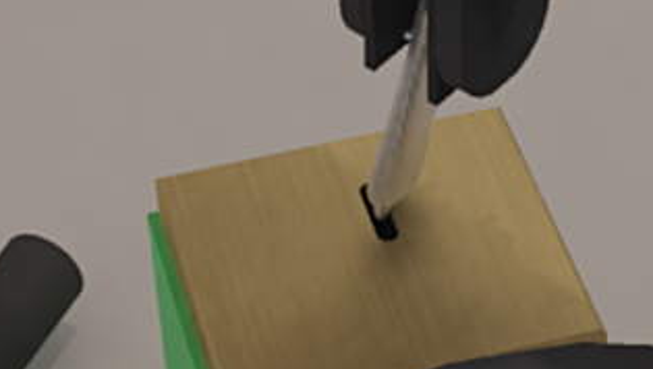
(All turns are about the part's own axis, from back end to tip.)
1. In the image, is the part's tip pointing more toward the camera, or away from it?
Away
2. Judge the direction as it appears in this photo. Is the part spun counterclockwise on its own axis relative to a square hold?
Yes
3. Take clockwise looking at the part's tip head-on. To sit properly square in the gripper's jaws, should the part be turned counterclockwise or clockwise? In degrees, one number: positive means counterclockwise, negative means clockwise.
18
